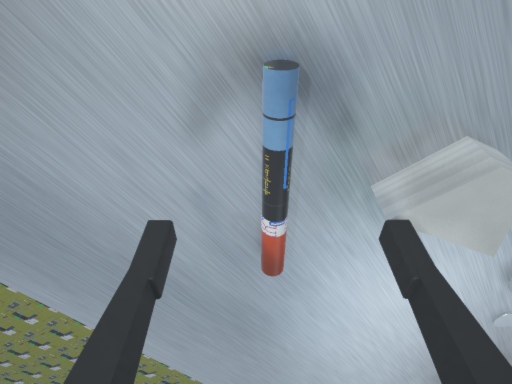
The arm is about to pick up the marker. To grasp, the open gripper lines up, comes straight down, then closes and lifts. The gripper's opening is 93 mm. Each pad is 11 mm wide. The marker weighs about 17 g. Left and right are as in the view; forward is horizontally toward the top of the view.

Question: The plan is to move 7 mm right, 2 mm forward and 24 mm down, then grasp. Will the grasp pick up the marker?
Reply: No.
